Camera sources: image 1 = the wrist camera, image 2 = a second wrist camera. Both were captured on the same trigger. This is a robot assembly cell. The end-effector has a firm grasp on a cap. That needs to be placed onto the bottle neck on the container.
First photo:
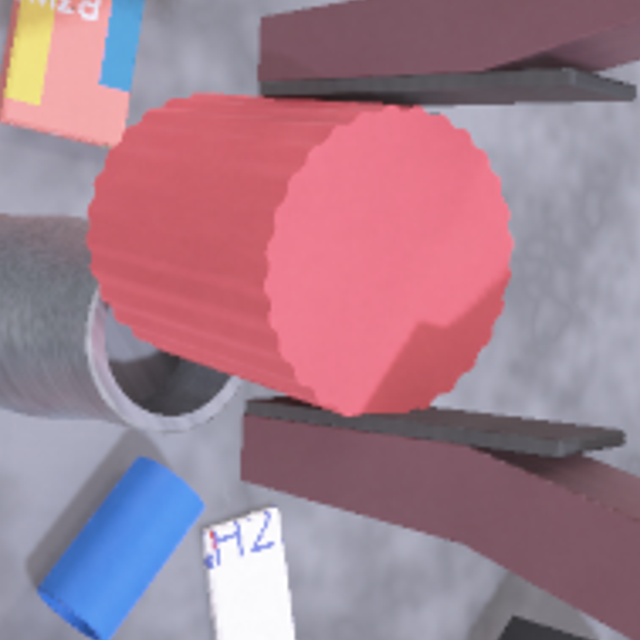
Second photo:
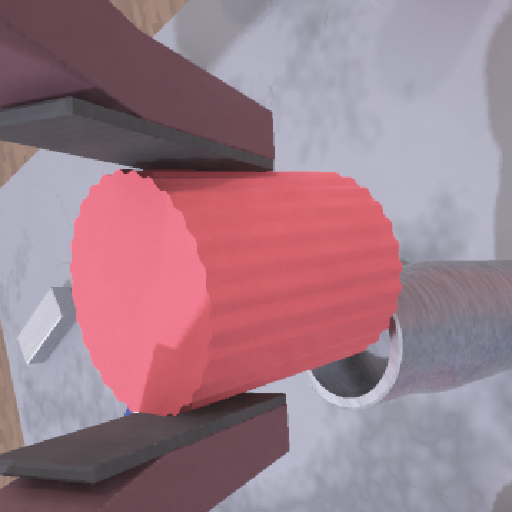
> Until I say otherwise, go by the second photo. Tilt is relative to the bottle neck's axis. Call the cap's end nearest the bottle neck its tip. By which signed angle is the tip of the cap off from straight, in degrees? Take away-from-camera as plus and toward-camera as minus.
-2°
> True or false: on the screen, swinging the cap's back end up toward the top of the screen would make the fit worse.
False
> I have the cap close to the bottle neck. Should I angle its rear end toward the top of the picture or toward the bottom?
Top
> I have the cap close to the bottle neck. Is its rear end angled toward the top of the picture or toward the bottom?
Bottom
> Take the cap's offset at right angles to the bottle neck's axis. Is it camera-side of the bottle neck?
Yes.
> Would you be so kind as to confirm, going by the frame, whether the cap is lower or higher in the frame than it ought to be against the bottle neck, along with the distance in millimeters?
Higher, 11.6 mm
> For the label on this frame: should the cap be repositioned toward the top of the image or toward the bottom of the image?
Bottom
